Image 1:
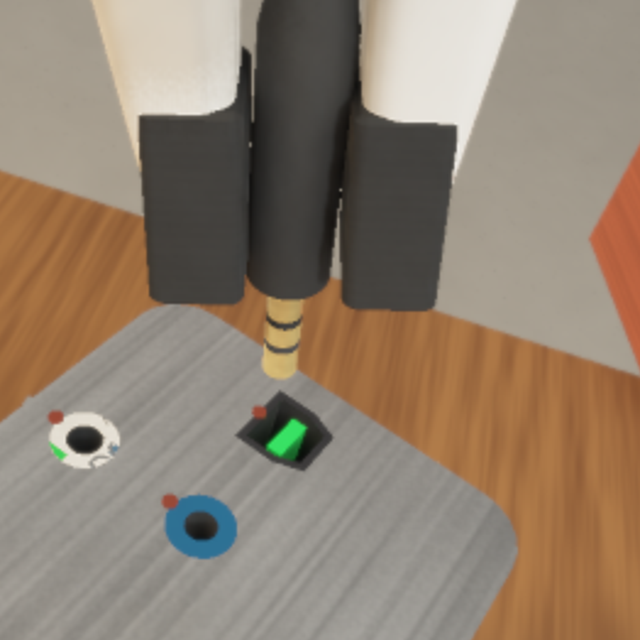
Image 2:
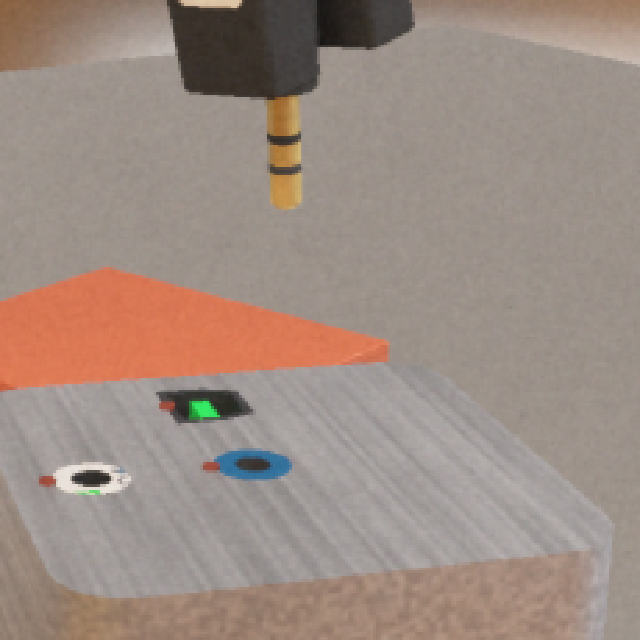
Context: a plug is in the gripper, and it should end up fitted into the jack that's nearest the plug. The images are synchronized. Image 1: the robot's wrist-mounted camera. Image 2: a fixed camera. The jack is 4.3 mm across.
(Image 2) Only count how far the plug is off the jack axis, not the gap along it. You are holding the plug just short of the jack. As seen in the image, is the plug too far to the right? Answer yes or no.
Yes
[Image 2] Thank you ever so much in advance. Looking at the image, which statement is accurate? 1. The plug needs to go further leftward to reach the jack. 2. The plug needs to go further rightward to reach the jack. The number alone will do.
1
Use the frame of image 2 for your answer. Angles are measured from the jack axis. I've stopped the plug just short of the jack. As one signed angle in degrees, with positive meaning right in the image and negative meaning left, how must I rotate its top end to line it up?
4°
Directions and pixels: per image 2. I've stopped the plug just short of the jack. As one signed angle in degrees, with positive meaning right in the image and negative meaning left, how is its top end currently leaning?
-4°
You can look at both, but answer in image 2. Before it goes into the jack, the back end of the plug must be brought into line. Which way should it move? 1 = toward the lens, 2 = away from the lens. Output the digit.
2
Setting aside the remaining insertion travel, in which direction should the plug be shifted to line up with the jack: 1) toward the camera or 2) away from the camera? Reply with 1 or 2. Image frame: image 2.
1
